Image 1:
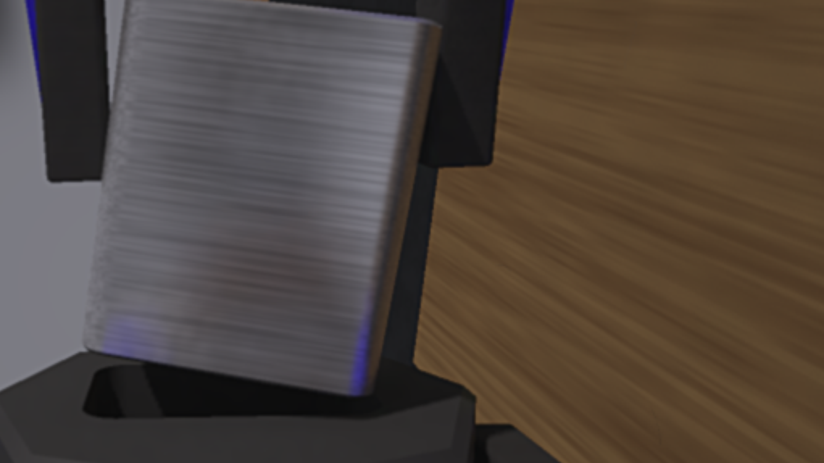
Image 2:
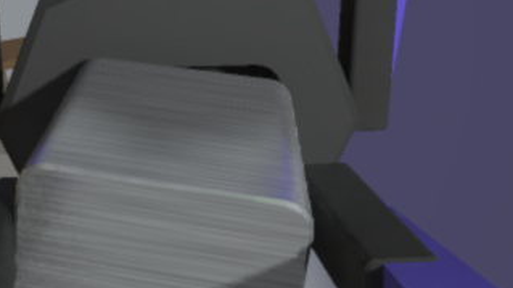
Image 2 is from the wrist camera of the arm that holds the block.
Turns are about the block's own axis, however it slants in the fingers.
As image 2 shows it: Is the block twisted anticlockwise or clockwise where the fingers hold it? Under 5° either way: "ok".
clockwise
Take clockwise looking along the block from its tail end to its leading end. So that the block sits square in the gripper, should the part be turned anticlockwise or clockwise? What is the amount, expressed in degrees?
anticlockwise, 8°
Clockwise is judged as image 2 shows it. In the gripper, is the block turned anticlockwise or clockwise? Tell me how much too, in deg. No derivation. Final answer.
clockwise, 8°
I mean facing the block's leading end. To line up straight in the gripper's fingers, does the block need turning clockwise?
yes
